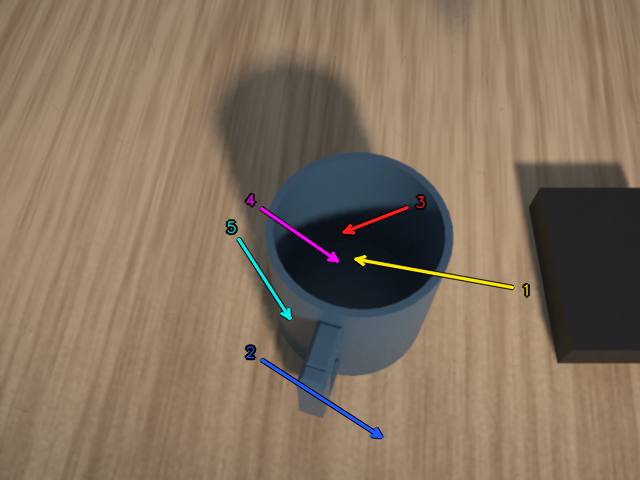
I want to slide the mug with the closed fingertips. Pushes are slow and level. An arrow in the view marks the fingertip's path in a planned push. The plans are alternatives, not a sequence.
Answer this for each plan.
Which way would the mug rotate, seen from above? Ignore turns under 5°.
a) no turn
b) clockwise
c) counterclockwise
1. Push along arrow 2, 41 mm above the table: c
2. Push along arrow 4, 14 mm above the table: b
